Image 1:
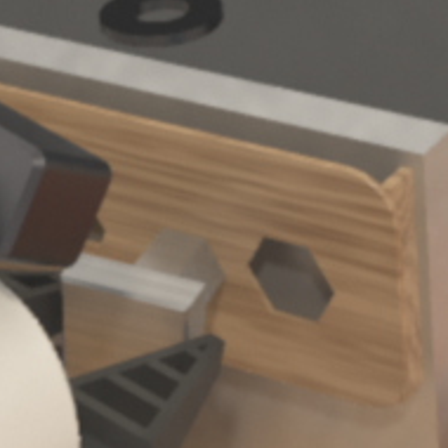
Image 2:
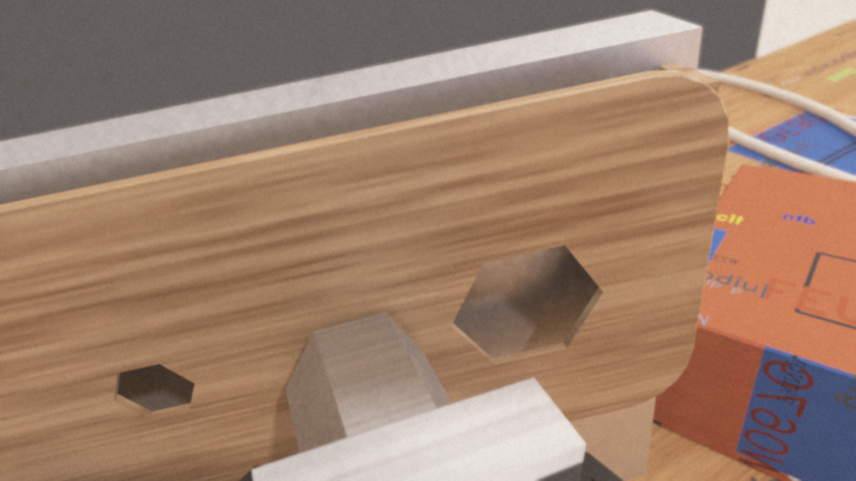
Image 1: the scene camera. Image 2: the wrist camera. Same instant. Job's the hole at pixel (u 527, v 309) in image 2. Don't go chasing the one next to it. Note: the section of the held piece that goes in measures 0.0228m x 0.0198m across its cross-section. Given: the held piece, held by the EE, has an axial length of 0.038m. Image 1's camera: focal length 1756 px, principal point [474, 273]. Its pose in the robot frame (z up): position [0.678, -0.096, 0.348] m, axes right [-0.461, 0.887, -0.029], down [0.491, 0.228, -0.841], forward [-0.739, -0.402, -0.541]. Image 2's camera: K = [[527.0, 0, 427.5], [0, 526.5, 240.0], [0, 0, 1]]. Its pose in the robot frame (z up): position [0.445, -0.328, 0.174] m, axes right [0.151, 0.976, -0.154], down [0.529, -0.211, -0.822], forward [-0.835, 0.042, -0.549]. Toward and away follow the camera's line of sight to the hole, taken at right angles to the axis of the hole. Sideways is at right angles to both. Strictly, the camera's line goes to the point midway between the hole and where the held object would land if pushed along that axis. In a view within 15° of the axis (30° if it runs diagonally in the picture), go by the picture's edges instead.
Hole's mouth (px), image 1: [289, 281]
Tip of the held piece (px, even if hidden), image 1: [184, 264]
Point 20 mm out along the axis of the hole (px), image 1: [243, 322]
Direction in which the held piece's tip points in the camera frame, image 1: [0.25, -0.53, 0.81]
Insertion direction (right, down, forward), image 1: [0.46, -0.49, 0.74]
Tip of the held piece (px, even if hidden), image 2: [355, 366]
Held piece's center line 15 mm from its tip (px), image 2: [382, 436]
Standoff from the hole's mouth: 0.25 cm
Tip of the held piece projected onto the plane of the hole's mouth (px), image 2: [355, 355]
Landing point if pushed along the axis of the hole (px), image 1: [190, 259]
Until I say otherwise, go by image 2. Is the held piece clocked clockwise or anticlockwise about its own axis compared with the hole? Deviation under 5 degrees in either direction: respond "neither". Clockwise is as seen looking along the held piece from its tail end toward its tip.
Clockwise
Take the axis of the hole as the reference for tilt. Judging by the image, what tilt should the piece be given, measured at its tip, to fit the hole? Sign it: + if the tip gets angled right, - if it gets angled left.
13°
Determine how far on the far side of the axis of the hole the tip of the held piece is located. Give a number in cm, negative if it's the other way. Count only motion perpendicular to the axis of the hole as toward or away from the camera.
0.04
